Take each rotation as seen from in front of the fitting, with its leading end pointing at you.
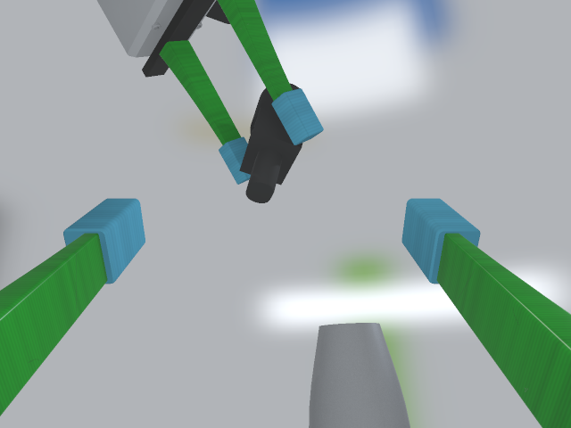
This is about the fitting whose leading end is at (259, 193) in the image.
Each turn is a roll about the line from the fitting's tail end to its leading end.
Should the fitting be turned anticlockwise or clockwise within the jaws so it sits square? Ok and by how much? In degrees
Clockwise, 22°
